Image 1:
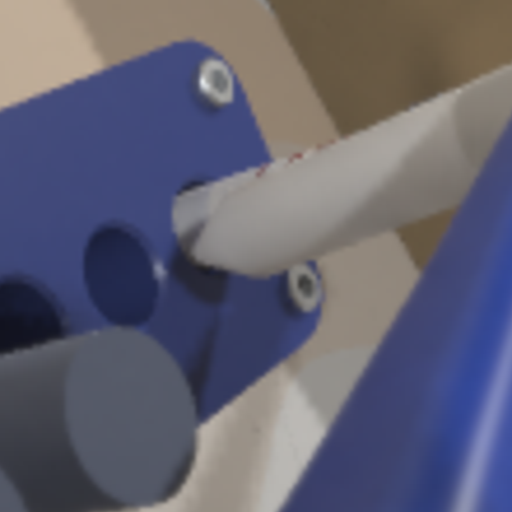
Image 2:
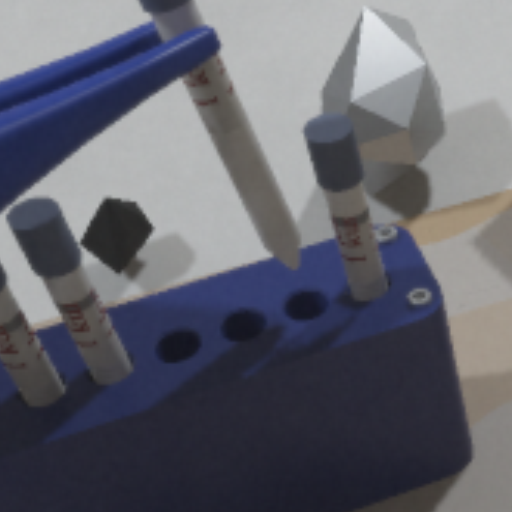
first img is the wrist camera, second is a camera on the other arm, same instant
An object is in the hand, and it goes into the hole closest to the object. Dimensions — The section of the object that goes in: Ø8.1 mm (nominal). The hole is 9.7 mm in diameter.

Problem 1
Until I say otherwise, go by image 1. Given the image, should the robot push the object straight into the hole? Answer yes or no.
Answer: No. Swing the object's back end 3 degrees toward the bottom of the picture and 7 degrees away from the viewer, pivoting on its tip. Then guide it straight in.
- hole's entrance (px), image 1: (125, 276)
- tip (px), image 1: (201, 252)
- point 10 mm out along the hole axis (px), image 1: (199, 254)
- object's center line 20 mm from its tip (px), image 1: (351, 191)
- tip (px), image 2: (294, 266)
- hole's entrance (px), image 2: (305, 303)
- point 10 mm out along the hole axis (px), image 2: (294, 268)
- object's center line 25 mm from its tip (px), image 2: (247, 167)
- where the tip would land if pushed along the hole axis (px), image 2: (306, 303)
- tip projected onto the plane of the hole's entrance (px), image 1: (126, 275)
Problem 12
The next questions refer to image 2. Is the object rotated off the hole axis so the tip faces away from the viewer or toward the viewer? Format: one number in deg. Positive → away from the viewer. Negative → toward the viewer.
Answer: -4
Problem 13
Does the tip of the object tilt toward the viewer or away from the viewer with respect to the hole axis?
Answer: toward
